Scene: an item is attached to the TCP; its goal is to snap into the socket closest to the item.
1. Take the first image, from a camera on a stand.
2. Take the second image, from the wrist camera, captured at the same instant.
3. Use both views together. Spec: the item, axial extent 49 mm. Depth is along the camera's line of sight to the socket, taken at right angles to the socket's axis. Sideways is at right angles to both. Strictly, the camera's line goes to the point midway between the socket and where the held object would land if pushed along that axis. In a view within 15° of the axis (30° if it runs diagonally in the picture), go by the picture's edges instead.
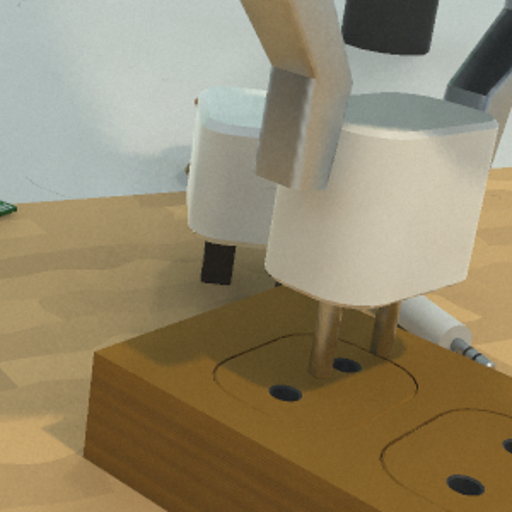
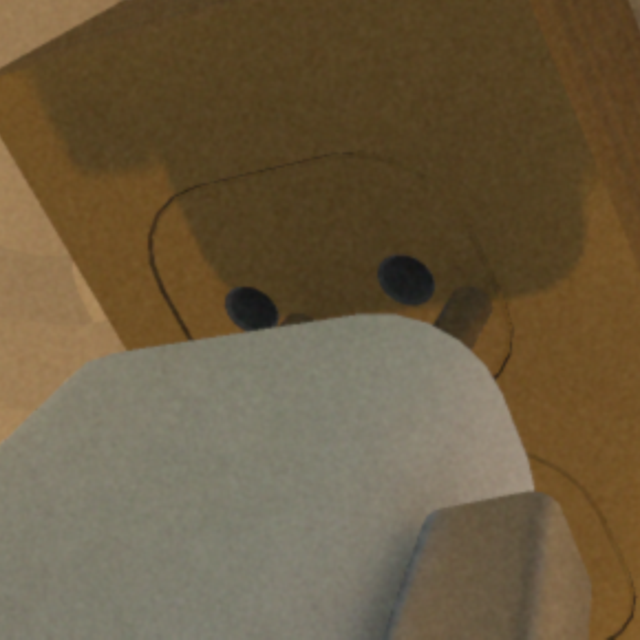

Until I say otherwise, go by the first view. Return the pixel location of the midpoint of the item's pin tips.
x=350, y=364
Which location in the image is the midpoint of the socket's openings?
x=316, y=378
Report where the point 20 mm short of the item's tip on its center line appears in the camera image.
x=368, y=265
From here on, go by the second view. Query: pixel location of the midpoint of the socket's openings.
x=327, y=295
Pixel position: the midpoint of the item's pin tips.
x=387, y=314
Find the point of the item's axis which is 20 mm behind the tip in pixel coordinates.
x=285, y=463
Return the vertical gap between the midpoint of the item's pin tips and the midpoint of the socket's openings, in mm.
1.9
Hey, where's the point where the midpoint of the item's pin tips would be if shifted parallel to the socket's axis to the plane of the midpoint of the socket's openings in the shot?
x=396, y=302
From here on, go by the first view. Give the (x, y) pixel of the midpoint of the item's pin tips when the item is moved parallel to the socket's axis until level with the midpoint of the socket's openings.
x=348, y=373
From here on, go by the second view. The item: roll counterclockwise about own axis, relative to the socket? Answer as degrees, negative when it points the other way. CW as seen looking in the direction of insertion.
-3
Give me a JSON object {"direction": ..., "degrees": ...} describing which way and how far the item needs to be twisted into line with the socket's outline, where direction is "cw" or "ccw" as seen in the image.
{"direction": "ccw", "degrees": 3}
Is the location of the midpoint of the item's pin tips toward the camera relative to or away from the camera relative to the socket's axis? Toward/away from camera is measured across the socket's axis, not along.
Toward
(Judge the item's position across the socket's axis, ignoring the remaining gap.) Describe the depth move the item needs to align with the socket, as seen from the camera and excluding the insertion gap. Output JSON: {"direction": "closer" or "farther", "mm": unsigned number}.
{"direction": "farther", "mm": 4.6}
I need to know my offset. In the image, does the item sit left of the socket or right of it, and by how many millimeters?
Right of it, 6.0 mm
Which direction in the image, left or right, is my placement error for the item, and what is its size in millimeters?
Right, 6.0 mm
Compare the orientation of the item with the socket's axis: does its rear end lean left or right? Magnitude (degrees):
1° right
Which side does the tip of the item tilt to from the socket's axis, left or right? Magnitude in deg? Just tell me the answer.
1° left
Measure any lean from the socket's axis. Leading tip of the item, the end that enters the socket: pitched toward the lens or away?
Away
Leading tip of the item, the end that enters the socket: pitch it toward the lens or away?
Toward the lens
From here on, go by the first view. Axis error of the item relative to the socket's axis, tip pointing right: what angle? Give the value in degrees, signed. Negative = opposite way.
0
